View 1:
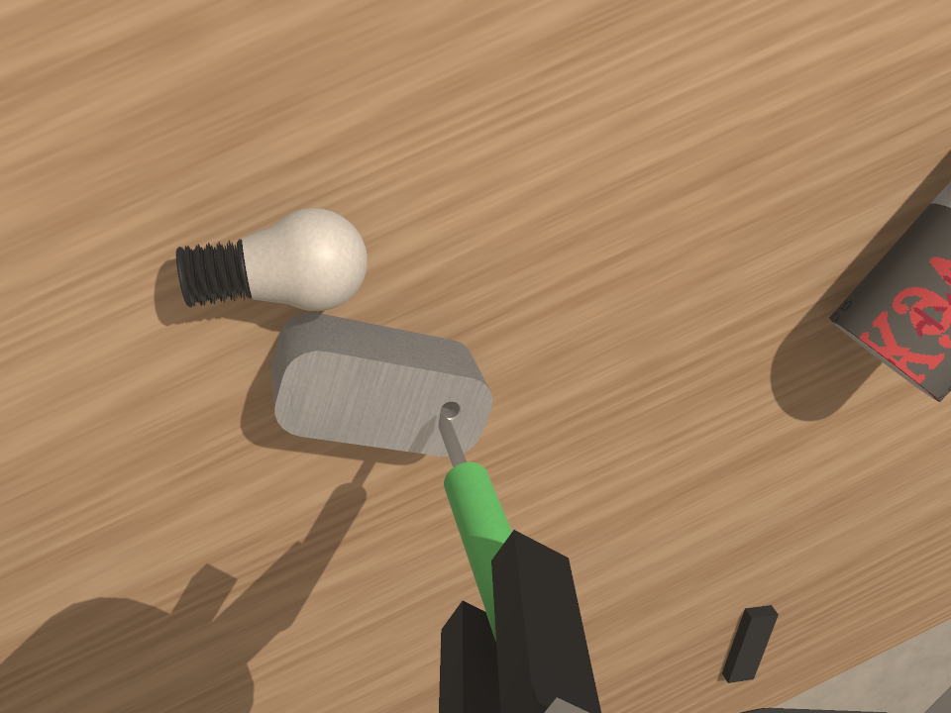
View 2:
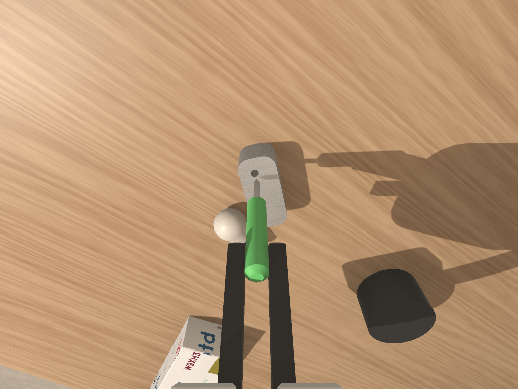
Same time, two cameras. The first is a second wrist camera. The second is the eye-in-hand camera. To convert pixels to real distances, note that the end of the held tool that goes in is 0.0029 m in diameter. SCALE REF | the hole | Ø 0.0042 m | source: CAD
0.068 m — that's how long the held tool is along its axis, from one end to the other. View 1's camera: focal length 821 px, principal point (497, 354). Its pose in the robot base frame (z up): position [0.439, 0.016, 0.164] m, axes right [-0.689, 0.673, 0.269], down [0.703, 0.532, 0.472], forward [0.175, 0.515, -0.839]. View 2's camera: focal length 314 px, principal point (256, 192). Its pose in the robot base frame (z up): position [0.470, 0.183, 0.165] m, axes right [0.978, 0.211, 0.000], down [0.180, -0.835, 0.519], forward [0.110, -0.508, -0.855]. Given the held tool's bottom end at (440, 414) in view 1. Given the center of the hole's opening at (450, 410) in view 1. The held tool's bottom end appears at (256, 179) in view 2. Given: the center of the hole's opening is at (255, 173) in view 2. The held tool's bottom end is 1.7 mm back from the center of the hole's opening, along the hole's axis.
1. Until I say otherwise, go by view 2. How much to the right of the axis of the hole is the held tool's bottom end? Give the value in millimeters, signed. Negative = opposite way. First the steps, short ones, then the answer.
Leading end at (256, 179), hole at (255, 173)
Gap along the axis ≈ 1.7 mm
Pushed straight in, it lands at (256, 177)
Its miss has a component of 1.7 px to the right
Scale that way ≈ 1.89 px/mm
Offset = 1.7 / 1.89 = 0.9 mm
Final answer: 0.9

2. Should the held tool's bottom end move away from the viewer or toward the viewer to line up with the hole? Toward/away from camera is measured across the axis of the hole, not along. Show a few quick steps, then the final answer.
View 2: leading end at (256, 179), hole at (255, 173)
View 1: leading end at (440, 414), hole at (450, 410)
Let g be the gap along the axis, d the offset away from view 2's camera, and s the offset to the right in view 2
s ≈ 0.9 mm
In view 2 it looks 2.8 mm out along the axis: 0.47 g + 0.88 d - 0.01 s = 2.8
In view 1 it looks 0.0 mm out along the axis: 0.57 g - 0.64 d + 0.52 s = 0.0
Solving: g = 1.7 mm, d = 2.3 mm
Final answer: toward

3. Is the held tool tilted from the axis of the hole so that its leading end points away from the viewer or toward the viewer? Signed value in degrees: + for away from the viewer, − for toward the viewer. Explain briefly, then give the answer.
Leading end at (256, 179)
50 mm back along its center line: (256, 241)
If it were straight, that would be at (256, 240)
The difference has a component of 1.2 px away from the viewer
At about 1.98 px/mm, that's 1.2 / 1.98 = 0.6 mm
Its tail end leans asin(0.6 / 50) = 1° that way, so its leading end points toward the viewer
Final answer: -1

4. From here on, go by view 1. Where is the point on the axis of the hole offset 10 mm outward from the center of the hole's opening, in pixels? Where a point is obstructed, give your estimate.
(461, 436)

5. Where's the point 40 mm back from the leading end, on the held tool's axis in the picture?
(487, 537)

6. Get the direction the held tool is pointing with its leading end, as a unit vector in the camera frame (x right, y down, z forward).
[-0.26, -0.47, 0.84]

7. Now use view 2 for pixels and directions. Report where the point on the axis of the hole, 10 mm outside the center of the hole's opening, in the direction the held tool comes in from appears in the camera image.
(254, 183)

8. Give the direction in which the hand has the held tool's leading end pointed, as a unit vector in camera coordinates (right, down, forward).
[0.00, -0.53, 0.85]

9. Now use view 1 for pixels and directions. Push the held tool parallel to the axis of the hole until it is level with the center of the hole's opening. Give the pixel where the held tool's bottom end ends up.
(439, 410)
